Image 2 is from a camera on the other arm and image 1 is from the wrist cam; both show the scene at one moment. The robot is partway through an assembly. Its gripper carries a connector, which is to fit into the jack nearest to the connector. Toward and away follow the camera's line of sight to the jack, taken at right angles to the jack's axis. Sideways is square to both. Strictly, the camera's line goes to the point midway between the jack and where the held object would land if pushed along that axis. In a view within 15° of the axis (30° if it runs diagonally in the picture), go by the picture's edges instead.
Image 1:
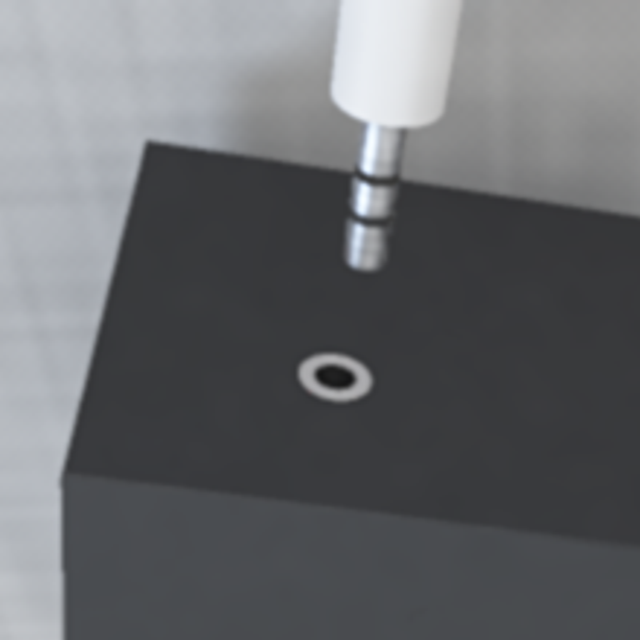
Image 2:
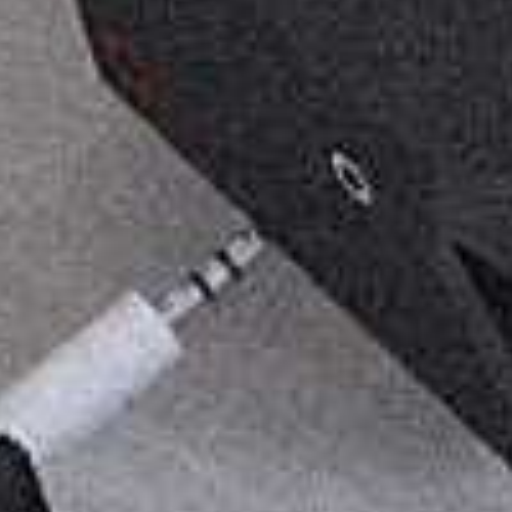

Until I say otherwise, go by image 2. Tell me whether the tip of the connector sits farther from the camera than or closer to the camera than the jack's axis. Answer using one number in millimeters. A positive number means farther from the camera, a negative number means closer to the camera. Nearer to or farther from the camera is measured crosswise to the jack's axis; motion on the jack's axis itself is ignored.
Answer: 0.8

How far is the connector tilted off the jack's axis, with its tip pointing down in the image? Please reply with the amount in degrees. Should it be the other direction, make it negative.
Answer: -1

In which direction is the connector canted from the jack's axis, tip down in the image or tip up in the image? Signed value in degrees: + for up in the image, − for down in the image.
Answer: 1

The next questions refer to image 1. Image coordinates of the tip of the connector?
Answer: (364, 263)

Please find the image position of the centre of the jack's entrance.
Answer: (335, 377)

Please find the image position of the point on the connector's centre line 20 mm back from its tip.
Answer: (399, 19)

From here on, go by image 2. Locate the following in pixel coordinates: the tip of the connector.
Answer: (261, 238)

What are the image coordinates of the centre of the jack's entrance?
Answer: (351, 177)

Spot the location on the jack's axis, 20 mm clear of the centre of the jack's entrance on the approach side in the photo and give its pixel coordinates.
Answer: (202, 293)

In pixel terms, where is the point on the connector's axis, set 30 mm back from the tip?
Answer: (31, 425)

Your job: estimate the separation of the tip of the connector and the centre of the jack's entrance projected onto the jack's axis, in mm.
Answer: 11.4 mm

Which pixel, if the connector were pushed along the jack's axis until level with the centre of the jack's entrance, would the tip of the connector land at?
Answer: (345, 173)

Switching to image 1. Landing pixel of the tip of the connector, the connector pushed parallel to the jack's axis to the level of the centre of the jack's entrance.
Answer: (346, 377)
